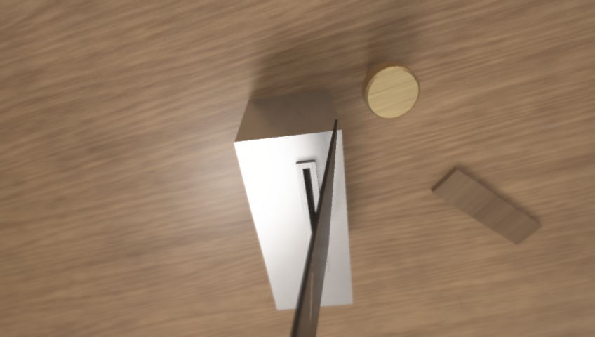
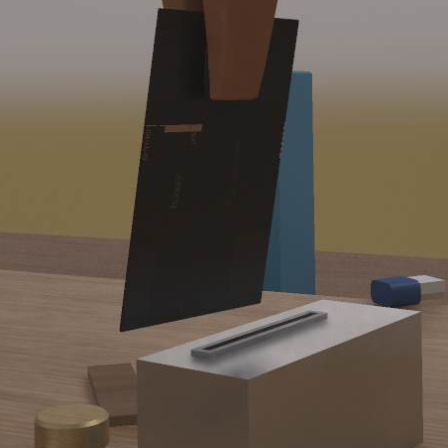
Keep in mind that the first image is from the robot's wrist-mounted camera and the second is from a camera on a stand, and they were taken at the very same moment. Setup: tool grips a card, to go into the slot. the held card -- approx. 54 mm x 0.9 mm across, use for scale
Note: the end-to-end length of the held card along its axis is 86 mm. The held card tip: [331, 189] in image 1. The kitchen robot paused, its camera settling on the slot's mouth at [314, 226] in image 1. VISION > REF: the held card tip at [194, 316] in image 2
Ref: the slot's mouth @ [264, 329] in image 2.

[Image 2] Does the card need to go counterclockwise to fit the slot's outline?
Yes
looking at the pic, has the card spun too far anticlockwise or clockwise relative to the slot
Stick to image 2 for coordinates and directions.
clockwise
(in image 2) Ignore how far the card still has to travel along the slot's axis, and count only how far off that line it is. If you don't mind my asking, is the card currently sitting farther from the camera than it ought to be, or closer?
closer
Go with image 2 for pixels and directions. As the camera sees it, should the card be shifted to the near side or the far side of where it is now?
the far side
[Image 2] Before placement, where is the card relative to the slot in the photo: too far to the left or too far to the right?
It's too far to the left.
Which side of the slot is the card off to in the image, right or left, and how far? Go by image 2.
Left, 20.0 mm
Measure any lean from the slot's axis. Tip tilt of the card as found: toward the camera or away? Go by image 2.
As found, the tip is tilted 7° away from the camera.
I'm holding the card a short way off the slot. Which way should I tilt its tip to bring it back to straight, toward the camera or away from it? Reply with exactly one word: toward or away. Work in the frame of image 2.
toward
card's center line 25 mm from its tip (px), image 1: [323, 240]
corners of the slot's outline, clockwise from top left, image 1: [302, 168], [309, 167], [323, 272], [317, 273]
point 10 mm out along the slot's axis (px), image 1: [315, 243]
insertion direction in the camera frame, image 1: [0.00, -0.53, 0.85]
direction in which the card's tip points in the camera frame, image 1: [0.18, -0.53, 0.83]
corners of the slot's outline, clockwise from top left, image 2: [201, 349], [311, 312], [318, 313], [209, 350]
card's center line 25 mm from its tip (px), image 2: [205, 230]
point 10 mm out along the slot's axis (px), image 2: [263, 296]
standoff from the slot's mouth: 7.1 mm
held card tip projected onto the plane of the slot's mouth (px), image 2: [194, 341]
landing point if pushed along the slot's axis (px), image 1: [329, 178]
